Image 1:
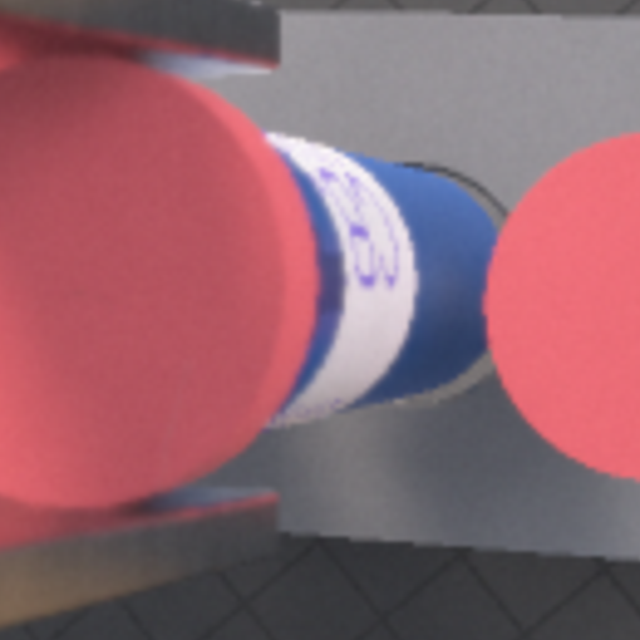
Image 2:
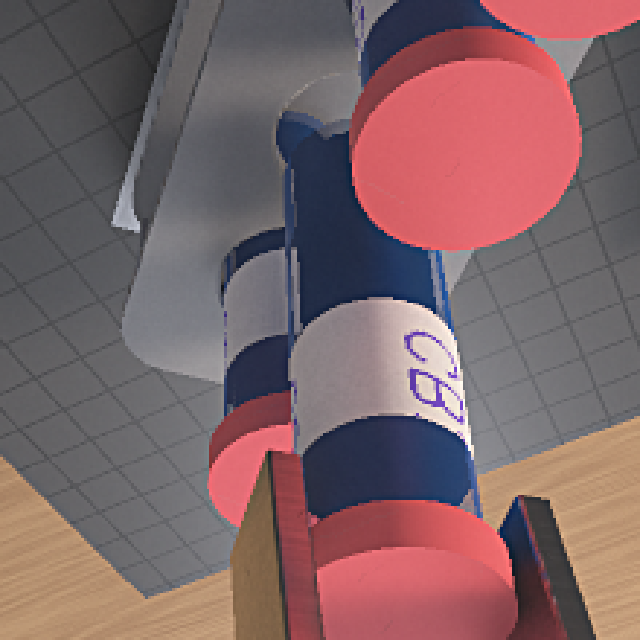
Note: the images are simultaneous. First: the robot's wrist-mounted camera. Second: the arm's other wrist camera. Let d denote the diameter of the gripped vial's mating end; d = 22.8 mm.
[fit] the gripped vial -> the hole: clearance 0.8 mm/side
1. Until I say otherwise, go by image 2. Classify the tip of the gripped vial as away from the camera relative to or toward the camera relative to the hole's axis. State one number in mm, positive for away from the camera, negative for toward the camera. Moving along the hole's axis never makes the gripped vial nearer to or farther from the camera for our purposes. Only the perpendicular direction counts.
0.9

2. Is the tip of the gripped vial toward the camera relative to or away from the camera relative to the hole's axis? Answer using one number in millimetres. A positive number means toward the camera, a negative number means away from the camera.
-0.9

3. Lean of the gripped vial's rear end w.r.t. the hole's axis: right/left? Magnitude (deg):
0°

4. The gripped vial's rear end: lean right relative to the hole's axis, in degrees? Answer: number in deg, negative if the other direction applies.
0
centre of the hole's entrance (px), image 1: (409, 286)
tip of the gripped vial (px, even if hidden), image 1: (398, 281)
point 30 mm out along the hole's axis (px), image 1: (335, 286)
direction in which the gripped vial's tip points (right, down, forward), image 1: [0.27, -0.04, 0.96]
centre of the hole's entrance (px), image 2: (350, 142)
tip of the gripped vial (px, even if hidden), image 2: (354, 176)
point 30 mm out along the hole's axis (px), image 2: (361, 258)
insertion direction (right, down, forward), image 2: [0.03, -0.76, 0.65]
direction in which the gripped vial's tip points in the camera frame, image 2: [0.03, -0.76, 0.65]
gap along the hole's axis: 8.3 mm
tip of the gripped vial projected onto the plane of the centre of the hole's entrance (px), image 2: (351, 146)
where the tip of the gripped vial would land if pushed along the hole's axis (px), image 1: (417, 281)
